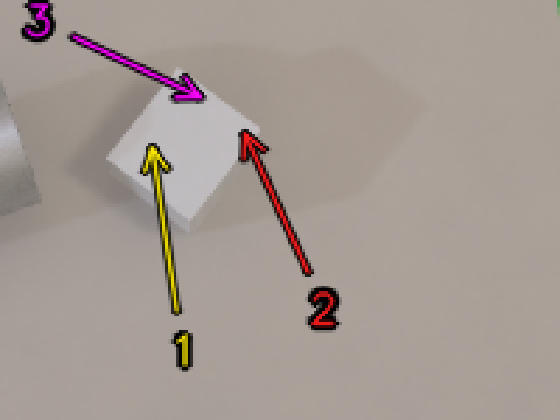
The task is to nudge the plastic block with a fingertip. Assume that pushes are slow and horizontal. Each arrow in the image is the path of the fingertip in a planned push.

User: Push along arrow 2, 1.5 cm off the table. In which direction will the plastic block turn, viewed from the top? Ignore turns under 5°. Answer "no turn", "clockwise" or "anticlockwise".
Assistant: anticlockwise
